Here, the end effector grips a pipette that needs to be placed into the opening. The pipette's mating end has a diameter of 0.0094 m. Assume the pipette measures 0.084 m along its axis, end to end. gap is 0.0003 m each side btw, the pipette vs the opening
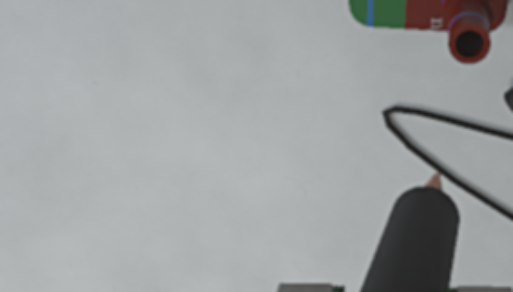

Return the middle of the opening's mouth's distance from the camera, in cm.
26.9 cm
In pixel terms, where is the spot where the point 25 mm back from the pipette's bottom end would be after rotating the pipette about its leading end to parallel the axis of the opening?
x=434, y=232
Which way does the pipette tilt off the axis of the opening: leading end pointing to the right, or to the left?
right
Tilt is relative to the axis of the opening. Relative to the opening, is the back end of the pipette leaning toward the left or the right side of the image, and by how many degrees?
Toward the left side, 4 degrees
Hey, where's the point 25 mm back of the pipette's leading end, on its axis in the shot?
x=426, y=214
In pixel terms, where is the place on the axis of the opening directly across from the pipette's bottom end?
x=475, y=164
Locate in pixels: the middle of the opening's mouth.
x=469, y=44
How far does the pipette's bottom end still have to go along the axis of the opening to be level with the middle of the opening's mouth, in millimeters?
85.6 mm
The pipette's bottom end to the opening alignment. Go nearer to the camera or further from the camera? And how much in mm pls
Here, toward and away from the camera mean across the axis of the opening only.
nearer, 3.2 mm
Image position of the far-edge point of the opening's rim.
x=469, y=58
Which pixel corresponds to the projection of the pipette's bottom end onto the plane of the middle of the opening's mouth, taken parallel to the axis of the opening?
x=441, y=54
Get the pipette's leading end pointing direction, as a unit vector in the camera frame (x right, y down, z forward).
[0.16, -0.30, 0.94]
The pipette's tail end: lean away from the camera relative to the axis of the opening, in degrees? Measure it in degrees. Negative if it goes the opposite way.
-10
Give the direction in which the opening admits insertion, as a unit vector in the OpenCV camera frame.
[0.08, -0.45, 0.89]
